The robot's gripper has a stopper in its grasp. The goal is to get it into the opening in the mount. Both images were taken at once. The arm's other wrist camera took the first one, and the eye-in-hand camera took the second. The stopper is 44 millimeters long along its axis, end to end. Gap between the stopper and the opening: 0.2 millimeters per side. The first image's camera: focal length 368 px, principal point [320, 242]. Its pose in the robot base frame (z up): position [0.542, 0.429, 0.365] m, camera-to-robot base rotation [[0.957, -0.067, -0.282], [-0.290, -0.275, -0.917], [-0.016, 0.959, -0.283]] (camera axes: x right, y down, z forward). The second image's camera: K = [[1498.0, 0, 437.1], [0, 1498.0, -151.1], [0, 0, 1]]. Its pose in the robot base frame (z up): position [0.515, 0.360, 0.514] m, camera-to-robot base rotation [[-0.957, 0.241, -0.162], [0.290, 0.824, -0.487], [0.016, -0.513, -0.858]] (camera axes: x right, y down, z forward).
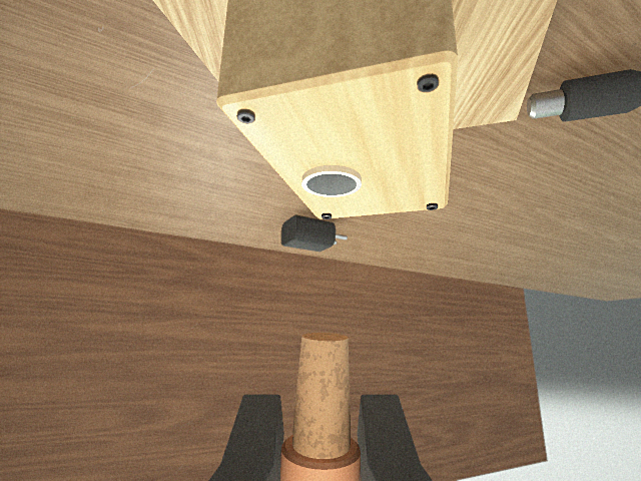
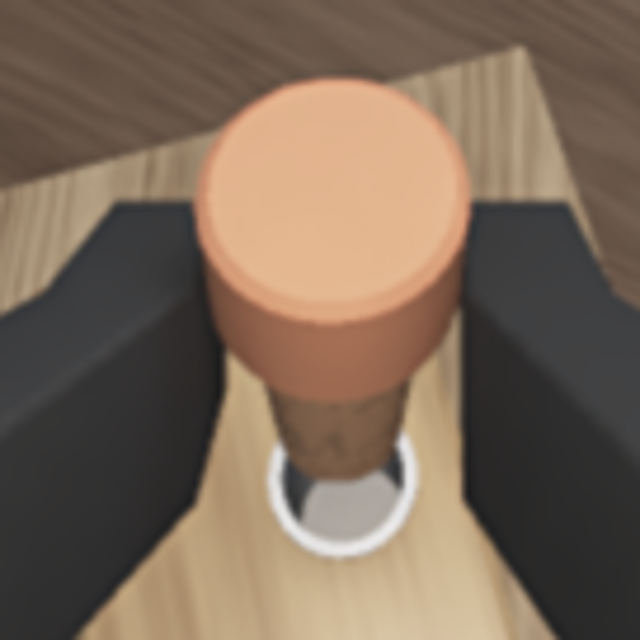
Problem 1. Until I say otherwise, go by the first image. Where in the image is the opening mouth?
[331, 185]

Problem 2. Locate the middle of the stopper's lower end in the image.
[324, 336]

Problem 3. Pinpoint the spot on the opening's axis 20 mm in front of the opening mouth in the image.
[331, 248]

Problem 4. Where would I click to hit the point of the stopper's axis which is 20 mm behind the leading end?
[322, 413]

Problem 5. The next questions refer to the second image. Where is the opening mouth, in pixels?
[342, 475]

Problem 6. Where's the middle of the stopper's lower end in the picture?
[339, 418]

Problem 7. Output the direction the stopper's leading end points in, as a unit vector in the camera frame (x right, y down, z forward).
[-0.04, 0.68, 0.73]

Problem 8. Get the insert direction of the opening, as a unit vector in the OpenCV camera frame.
[-0.02, 0.51, 0.86]

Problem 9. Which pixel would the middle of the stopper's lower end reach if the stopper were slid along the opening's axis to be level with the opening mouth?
[354, 487]

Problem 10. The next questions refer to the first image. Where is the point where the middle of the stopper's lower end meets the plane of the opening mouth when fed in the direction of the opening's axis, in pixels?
[326, 183]

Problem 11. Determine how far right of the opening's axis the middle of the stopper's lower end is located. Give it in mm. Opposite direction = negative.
-1.4

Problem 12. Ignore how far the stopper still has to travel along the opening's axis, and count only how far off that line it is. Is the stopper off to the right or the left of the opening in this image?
The left

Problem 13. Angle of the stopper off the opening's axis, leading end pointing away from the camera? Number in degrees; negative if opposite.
-12

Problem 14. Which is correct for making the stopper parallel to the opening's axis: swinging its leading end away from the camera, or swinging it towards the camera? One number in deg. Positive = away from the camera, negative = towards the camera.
+12

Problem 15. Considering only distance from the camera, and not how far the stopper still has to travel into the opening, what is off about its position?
It is too close to the camera

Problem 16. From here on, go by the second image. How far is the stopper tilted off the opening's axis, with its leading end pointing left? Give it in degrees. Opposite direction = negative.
+1
